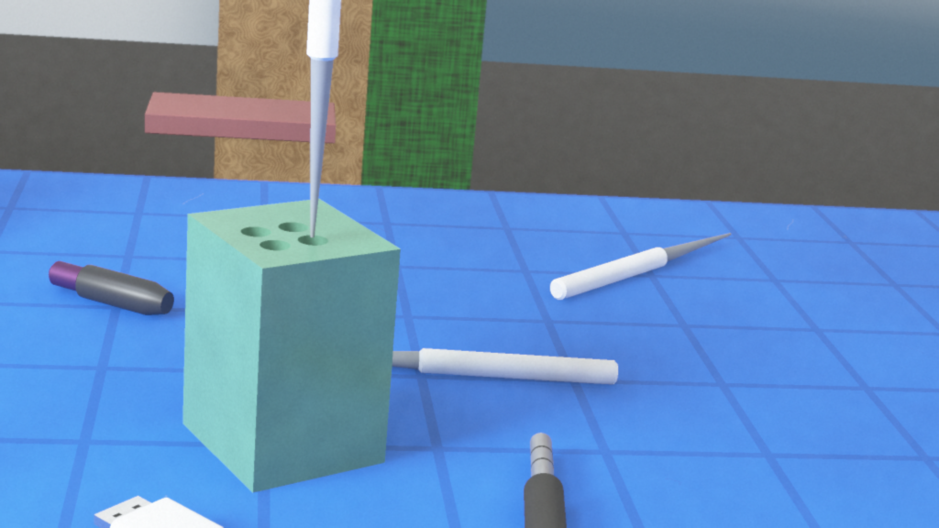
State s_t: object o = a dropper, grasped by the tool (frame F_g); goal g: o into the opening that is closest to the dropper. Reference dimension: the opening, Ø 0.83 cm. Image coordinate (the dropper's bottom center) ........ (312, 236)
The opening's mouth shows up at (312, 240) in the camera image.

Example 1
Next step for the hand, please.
It's lined up and straight, so push it straight in.
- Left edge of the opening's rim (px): (297, 239)
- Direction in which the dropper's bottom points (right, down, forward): [-0.09, 0.94, 0.34]
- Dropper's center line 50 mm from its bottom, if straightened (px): (322, 55)
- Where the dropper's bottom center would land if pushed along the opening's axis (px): (312, 240)
